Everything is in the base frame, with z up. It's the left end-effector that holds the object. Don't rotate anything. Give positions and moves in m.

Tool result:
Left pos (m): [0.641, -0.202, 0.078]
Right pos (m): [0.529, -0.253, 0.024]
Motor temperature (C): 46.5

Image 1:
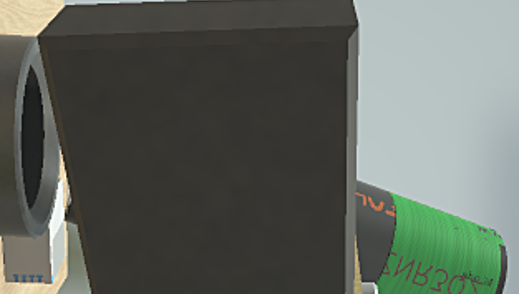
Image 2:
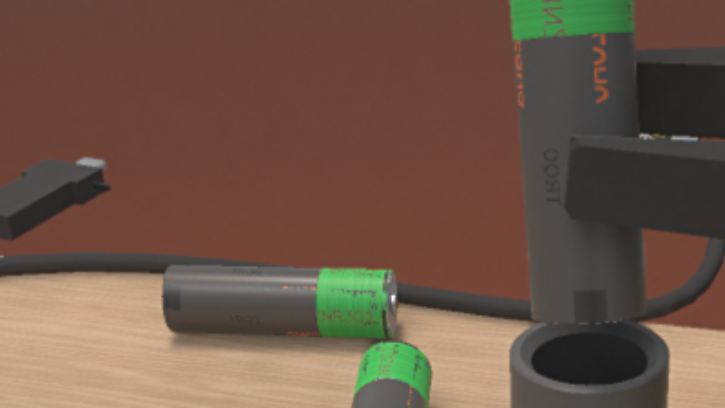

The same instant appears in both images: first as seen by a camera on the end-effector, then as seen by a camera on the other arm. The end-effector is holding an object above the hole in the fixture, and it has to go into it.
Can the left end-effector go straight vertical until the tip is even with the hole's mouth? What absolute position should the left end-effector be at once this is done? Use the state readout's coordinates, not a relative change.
[0.641, -0.202, 0.072]

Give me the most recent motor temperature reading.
46.5 C

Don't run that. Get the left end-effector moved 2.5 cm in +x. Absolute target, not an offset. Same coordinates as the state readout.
[0.666, -0.202, 0.078]
